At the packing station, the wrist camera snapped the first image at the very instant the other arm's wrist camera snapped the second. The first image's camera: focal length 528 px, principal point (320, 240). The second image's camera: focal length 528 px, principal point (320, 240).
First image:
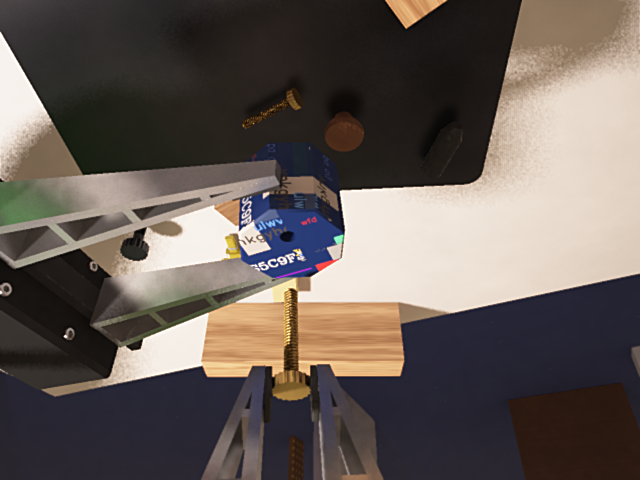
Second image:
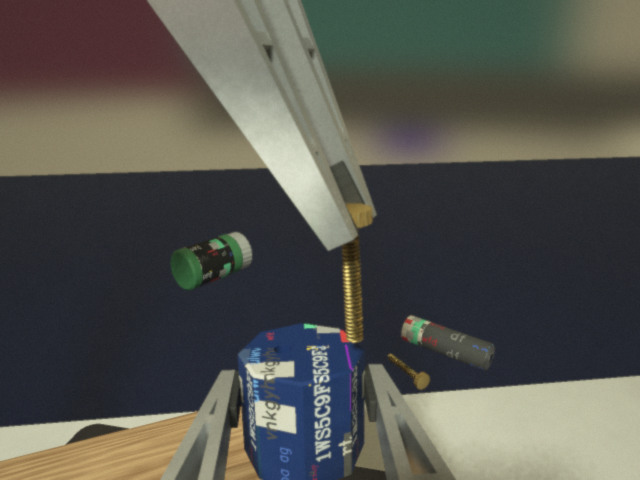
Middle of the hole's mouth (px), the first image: (288, 236)
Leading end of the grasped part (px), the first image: (290, 291)
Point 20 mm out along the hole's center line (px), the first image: (290, 285)
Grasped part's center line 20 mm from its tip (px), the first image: (291, 340)
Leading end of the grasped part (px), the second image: (354, 338)
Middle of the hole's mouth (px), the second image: (282, 349)
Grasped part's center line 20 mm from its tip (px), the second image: (351, 272)
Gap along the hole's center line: 6 mm
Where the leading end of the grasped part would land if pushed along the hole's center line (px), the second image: (354, 359)
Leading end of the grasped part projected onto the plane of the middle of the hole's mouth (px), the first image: (290, 277)
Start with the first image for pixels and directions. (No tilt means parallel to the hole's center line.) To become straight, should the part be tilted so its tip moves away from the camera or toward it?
It should be tilted so its tip moves toward the camera.
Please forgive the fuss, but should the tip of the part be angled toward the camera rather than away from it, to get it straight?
Yes
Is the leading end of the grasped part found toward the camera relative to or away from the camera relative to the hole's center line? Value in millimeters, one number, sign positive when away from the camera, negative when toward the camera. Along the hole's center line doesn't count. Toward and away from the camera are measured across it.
22
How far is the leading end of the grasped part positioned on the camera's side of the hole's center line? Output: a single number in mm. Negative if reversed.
-22
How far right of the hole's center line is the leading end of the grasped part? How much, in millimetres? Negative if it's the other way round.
0
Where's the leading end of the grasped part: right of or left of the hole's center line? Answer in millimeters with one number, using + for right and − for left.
0
